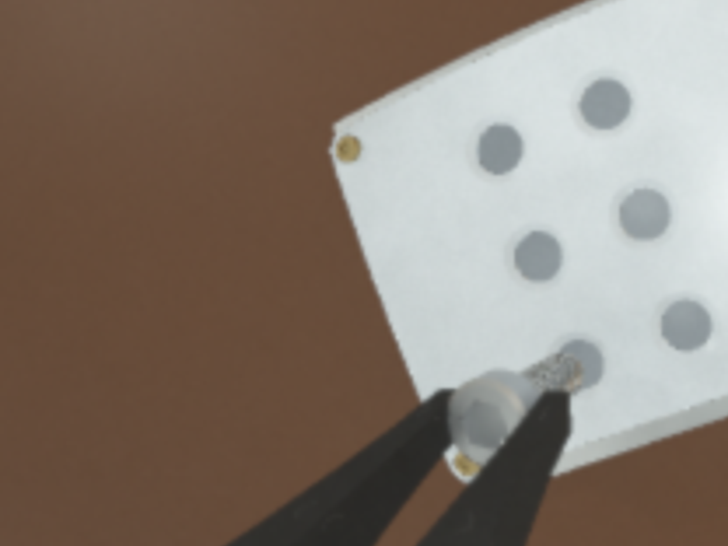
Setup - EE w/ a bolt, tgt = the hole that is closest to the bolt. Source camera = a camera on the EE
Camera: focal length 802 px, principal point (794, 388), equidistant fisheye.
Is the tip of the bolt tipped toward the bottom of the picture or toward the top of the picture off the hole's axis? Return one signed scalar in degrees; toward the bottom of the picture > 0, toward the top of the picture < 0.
0.2
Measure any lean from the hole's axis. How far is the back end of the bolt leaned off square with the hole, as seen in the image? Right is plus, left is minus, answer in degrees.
-4.6°
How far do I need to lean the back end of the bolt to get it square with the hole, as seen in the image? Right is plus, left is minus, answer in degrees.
4.6°
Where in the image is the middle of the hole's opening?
(578, 366)
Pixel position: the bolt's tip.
(563, 374)
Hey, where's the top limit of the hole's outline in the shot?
(576, 340)
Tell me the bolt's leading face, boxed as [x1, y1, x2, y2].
[542, 352, 584, 396]
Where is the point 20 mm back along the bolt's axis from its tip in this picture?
(527, 397)
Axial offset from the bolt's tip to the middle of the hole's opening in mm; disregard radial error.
8.8 mm
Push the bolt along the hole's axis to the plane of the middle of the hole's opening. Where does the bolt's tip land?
(573, 365)
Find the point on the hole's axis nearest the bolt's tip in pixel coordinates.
(567, 374)
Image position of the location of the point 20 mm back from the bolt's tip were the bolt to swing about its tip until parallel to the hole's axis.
(535, 397)
